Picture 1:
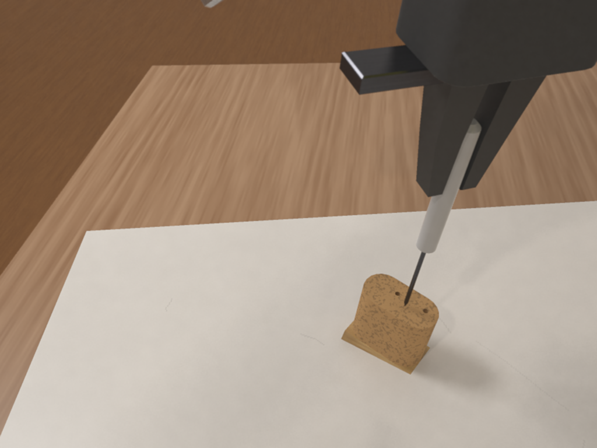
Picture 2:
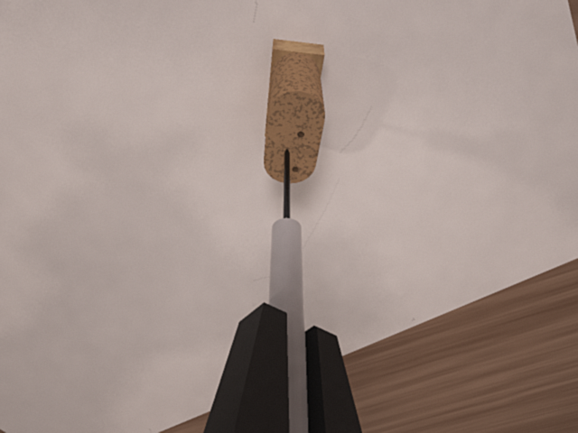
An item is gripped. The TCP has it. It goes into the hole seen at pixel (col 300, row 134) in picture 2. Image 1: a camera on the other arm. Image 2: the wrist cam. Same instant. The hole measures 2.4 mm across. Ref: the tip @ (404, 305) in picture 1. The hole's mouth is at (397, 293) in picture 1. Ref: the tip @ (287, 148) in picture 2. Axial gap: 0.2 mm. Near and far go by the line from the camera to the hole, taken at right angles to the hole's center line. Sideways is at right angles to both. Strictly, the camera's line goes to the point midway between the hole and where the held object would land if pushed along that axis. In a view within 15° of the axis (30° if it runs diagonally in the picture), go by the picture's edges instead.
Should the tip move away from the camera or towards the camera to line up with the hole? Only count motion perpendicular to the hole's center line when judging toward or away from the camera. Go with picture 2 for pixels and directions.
towards
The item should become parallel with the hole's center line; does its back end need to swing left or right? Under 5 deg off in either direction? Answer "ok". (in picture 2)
ok
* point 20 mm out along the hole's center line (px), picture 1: (407, 264)
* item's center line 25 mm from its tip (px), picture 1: (417, 269)
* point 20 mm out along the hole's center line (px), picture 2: (302, 169)
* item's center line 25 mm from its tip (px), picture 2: (286, 194)
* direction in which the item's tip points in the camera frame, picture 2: [0.00, -0.68, 0.74]
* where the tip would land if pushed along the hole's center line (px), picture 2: (287, 148)
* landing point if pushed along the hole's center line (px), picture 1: (404, 306)
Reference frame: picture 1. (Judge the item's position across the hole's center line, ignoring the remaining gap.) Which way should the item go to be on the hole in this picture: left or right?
left
